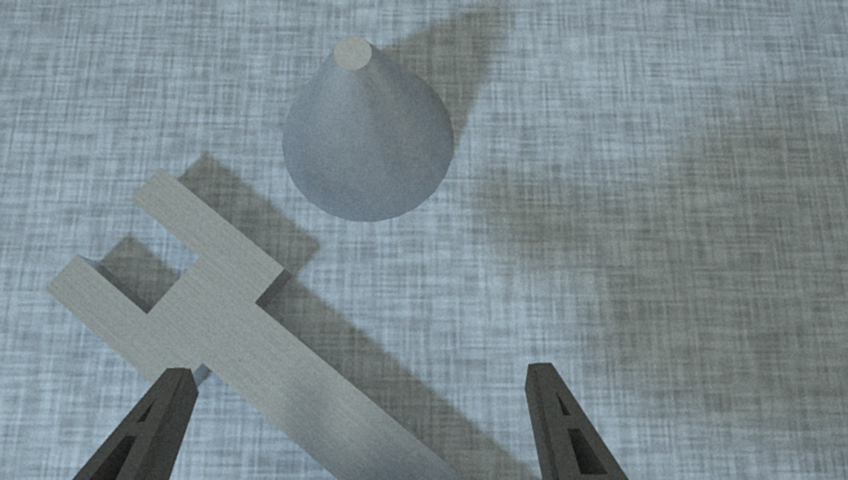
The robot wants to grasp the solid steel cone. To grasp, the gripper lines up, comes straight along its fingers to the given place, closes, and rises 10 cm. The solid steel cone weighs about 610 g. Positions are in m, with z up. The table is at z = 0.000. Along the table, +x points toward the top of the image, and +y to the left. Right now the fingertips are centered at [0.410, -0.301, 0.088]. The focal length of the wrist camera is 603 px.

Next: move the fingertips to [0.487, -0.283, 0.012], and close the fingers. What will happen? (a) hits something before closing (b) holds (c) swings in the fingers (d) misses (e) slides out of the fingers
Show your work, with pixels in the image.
Open fingertips: [240, 152] and [428, 151]
Their height above the table: 0.012 m
Way in: a finger hits the solid steel cone at [430, 150].
Answer: a

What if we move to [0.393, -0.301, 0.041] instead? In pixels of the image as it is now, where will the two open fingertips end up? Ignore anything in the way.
[250, 444] and [496, 440]

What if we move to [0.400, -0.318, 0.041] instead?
[318, 417] and [560, 413]

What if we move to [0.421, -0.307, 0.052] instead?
[272, 336] and [524, 333]

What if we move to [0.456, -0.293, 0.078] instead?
[195, 176] and [479, 174]

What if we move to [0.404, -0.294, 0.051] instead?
[218, 404] and [476, 401]
